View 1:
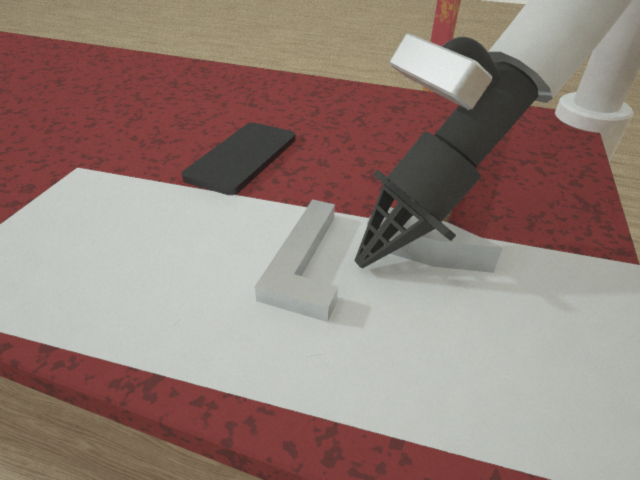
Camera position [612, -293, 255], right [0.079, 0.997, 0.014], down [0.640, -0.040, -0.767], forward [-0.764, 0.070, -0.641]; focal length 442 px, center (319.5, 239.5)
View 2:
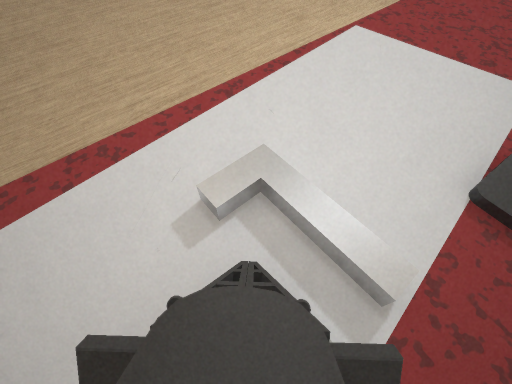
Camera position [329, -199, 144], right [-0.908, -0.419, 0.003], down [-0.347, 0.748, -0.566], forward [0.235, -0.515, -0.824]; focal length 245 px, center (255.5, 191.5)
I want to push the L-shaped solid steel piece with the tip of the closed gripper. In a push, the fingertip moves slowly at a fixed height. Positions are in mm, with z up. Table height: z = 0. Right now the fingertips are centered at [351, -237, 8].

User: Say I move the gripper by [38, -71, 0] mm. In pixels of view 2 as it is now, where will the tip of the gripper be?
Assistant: [243, 157]

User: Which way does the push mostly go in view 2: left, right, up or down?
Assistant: up

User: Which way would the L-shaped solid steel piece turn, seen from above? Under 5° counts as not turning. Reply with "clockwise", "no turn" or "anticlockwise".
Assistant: clockwise

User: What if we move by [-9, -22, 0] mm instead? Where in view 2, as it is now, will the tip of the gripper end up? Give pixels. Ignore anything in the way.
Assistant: [278, 237]

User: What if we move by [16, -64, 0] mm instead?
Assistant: [267, 174]
